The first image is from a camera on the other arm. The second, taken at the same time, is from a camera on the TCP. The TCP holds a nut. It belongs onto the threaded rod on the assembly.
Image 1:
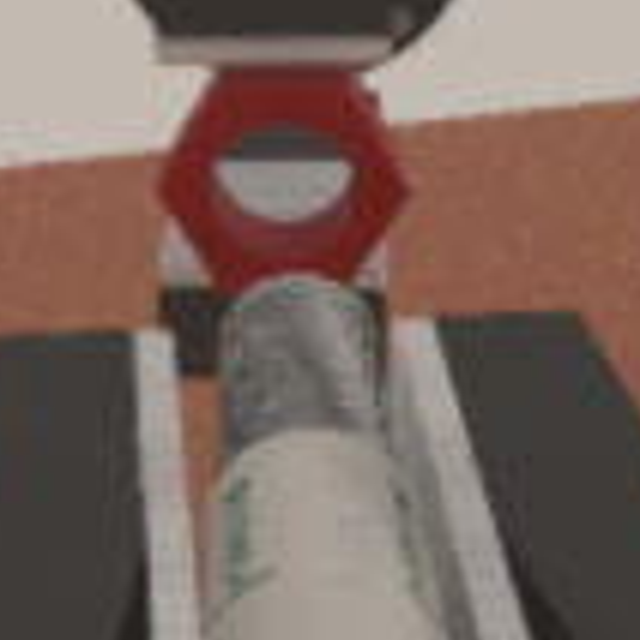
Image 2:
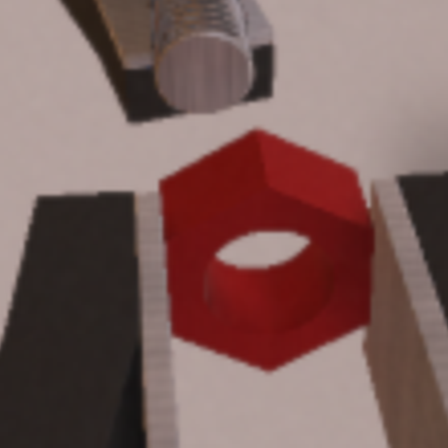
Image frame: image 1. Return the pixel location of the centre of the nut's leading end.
(282, 192)
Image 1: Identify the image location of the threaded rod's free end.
(297, 345)
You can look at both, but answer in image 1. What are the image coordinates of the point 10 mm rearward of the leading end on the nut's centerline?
(284, 158)
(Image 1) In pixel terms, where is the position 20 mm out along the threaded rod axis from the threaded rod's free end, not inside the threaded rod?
(290, 255)
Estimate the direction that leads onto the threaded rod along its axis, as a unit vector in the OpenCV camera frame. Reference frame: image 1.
[-0.11, 0.31, -0.95]
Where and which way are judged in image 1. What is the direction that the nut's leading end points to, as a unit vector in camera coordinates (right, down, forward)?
[-0.15, 0.32, -0.94]
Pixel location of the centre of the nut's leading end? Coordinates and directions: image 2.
(257, 218)
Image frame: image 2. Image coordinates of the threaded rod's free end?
(204, 75)
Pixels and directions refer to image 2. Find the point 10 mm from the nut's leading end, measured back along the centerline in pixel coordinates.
(268, 283)
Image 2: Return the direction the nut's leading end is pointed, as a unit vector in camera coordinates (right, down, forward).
[0.00, -0.51, 0.86]
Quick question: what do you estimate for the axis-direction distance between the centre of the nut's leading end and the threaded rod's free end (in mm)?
26
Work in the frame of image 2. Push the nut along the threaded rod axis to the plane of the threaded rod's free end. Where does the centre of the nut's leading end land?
(236, 77)
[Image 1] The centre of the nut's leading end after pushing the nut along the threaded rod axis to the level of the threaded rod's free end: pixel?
(290, 299)
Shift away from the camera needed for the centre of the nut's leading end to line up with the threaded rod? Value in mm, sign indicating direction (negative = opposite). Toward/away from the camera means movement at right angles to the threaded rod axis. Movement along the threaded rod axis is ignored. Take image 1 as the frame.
4
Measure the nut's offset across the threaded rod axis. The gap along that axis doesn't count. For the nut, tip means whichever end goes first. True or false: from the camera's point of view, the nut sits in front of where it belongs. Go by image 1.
True
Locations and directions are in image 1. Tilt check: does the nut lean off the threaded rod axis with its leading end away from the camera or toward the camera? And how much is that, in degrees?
1° away
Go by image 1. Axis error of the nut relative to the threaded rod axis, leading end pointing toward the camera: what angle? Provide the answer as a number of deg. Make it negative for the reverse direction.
-1
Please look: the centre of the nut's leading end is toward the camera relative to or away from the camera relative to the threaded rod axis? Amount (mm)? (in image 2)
1 mm away
